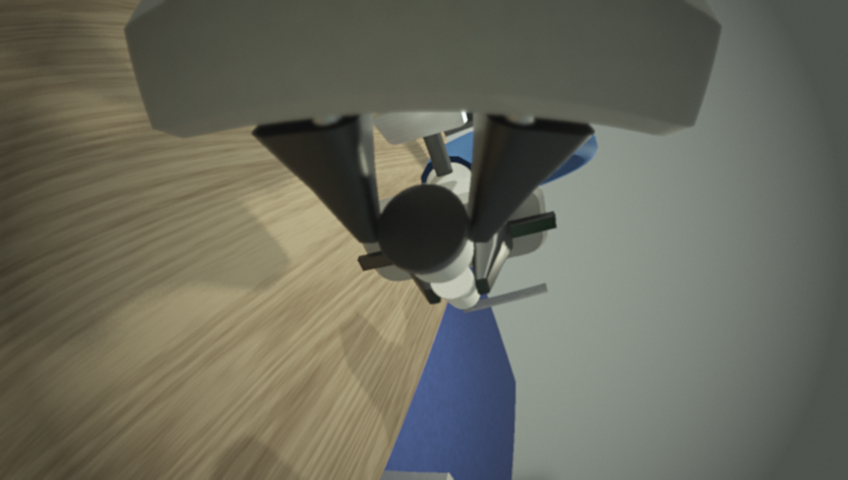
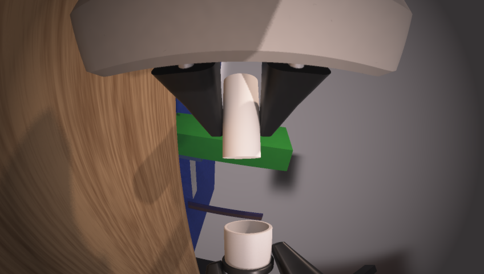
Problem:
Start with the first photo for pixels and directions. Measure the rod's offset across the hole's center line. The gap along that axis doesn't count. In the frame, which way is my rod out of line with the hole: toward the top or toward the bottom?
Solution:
bottom
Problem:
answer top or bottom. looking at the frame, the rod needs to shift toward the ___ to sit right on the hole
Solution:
top
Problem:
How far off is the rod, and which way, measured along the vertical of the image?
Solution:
1.8 mm toward the bottom
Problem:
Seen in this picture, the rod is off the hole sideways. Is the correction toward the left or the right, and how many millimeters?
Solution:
Toward the right, 3.0 mm
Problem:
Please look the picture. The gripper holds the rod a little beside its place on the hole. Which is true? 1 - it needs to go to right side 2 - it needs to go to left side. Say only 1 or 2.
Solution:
1
